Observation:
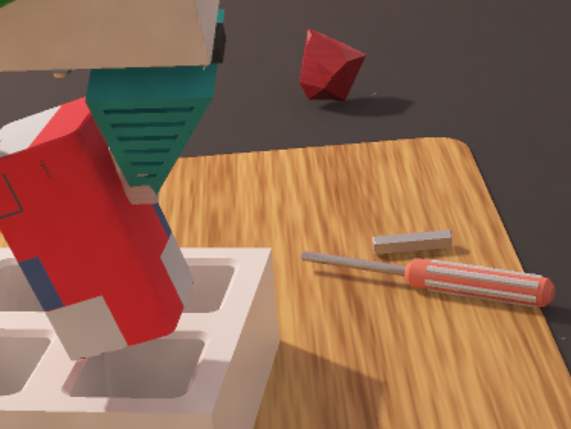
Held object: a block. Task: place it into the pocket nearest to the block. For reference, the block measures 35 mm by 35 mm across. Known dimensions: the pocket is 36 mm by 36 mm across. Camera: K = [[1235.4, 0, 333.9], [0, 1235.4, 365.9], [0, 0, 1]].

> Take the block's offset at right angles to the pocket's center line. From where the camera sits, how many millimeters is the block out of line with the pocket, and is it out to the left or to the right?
1 mm, to the right
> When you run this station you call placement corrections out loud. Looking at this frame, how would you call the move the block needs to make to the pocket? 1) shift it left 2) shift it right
1
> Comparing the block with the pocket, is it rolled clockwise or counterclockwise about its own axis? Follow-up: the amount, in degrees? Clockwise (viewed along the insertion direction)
counterclockwise, 2.0 degrees
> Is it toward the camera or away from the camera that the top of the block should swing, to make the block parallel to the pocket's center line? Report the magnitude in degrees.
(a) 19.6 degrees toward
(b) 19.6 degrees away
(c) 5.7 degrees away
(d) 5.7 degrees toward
d
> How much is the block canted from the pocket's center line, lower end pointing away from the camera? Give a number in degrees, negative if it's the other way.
-5.7
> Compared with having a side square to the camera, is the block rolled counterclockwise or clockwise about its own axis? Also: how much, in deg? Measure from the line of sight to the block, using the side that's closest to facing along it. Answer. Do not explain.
clockwise, 24.7 degrees
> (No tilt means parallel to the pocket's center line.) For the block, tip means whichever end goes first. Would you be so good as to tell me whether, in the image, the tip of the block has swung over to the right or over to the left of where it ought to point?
It has swung 16.0° over to the right.
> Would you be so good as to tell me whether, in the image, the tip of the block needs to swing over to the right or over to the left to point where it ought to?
It needs to swing 16.0° over to the left.
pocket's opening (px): [138, 362]
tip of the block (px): [134, 320]
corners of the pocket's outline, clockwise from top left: [98, 332], [206, 333], [181, 395], [64, 393]
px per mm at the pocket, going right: 3.3
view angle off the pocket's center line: 59.5 degrees
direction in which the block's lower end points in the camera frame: [0.35, 0.81, 0.47]
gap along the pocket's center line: 0.015 m
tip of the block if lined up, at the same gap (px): [130, 319]
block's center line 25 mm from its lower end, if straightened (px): [122, 246]
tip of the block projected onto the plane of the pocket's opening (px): [141, 363]
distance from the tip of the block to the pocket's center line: 0.001 m
